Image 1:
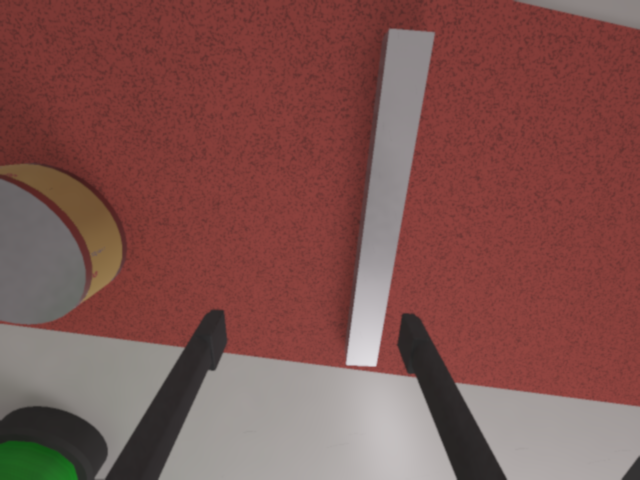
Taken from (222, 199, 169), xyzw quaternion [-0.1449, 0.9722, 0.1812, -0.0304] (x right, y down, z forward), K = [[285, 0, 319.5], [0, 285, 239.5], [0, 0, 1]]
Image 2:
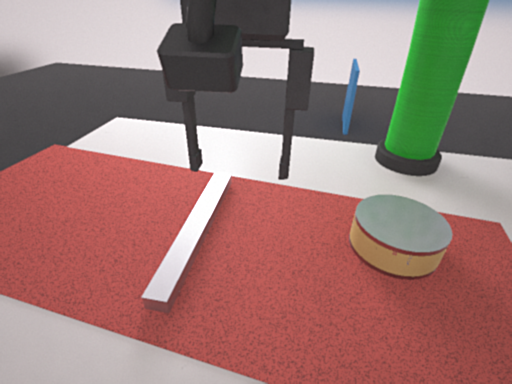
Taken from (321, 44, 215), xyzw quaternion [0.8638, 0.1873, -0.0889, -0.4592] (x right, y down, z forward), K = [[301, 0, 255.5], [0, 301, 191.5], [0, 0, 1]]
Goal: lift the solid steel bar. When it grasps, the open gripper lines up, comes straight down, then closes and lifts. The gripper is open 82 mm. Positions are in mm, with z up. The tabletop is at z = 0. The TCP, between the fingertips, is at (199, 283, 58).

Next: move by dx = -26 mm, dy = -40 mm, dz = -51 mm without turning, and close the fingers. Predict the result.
It's held firmly, and lifts cleanly.
